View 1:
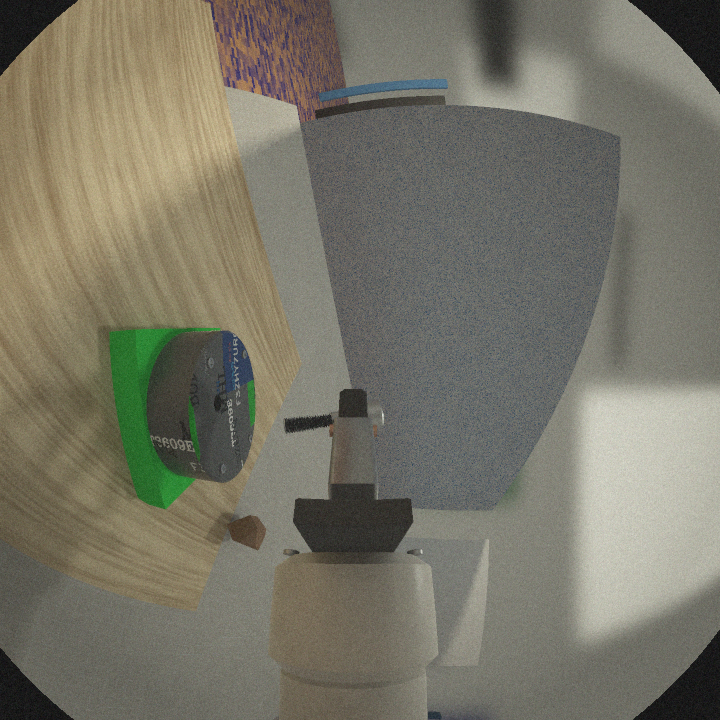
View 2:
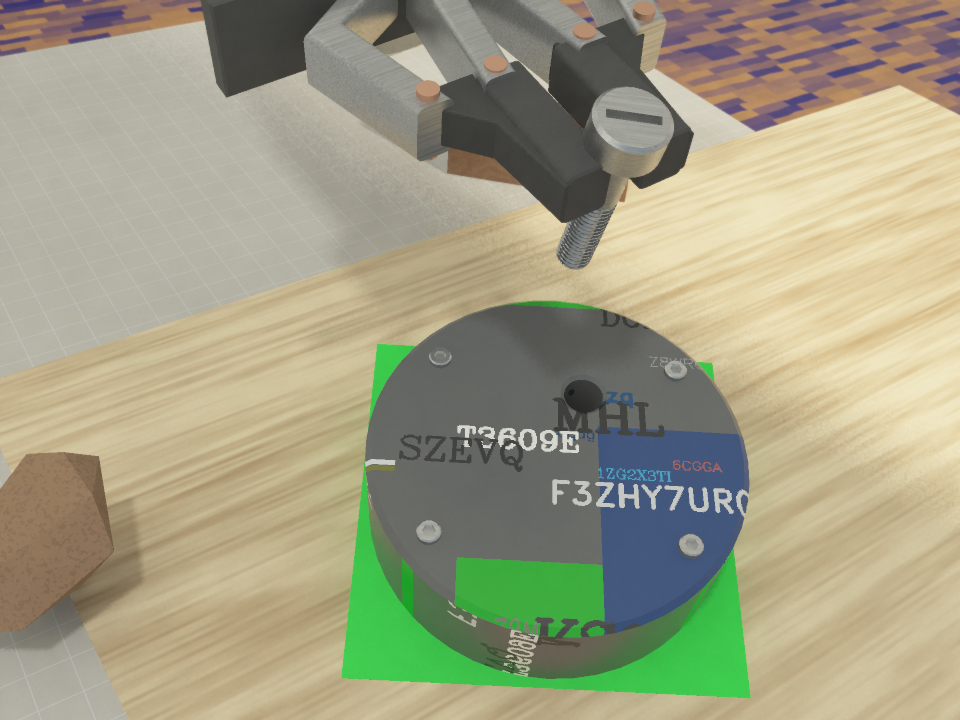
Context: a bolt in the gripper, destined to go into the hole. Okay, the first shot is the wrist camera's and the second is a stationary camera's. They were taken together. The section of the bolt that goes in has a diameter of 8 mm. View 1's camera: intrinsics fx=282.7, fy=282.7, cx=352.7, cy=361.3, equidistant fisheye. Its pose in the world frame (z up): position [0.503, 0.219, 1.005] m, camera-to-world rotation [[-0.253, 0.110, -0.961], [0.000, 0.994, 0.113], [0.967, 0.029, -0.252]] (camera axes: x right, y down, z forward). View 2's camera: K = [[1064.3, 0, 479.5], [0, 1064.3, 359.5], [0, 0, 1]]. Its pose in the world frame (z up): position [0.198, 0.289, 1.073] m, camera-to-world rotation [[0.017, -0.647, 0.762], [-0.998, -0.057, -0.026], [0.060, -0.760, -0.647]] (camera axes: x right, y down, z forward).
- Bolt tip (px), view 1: (284, 426)
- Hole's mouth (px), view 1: (218, 403)
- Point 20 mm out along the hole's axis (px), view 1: (252, 404)
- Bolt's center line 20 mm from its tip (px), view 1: (326, 420)
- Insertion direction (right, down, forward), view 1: [-1.00, 0.00, 0.00]
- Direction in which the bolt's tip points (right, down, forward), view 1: [-0.98, 0.12, -0.13]
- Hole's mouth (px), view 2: (583, 393)
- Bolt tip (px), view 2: (573, 254)
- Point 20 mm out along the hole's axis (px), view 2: (595, 345)
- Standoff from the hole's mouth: 39 mm
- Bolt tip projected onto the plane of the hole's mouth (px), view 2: (553, 358)
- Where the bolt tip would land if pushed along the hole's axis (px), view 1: (212, 421)
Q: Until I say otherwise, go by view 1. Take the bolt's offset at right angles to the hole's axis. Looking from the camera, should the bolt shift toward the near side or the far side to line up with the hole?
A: Far side
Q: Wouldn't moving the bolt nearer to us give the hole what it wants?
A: No
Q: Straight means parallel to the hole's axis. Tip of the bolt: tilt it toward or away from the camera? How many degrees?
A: Away, 6°
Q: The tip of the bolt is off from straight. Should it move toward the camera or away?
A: away
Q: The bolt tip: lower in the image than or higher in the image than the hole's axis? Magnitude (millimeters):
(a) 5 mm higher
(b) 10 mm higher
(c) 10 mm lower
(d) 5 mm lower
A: c
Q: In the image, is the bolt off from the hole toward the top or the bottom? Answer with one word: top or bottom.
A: bottom
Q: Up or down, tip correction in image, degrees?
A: Up 8°
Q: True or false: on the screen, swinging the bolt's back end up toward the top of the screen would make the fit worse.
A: True
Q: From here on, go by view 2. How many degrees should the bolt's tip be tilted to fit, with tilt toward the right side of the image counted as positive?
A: 8°
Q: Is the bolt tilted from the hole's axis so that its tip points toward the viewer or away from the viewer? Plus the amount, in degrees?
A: 7 deg away
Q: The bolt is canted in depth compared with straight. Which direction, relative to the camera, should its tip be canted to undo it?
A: Toward the camera
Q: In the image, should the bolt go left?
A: No
